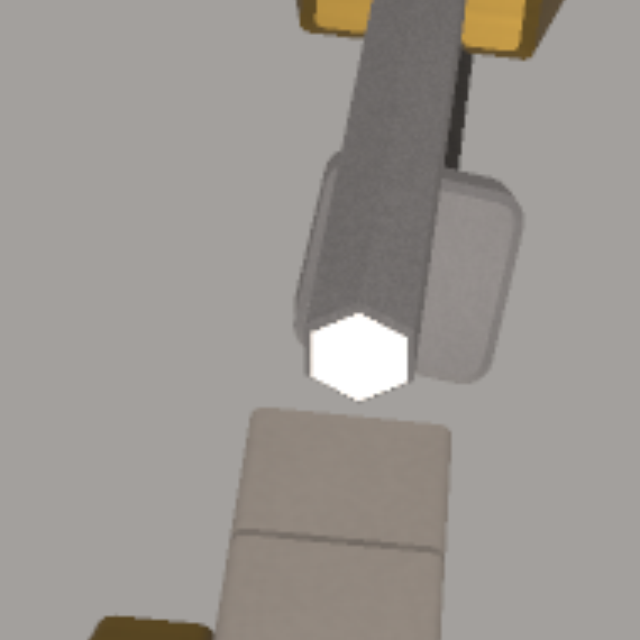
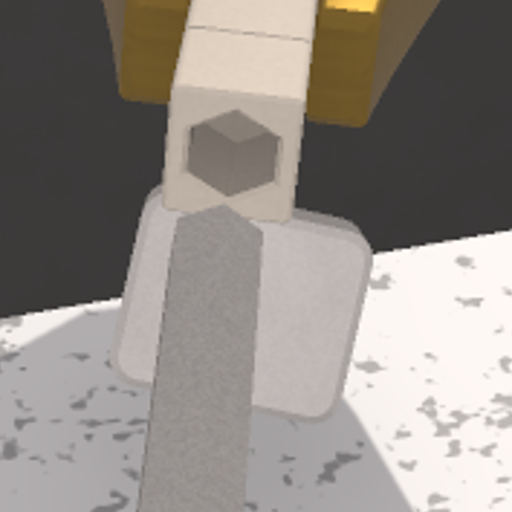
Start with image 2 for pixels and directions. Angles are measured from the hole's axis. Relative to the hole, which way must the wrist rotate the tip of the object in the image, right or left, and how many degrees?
Right, 2 degrees
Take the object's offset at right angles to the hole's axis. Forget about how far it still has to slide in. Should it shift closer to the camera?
No
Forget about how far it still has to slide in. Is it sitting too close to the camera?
Yes
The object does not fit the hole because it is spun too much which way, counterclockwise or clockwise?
clockwise
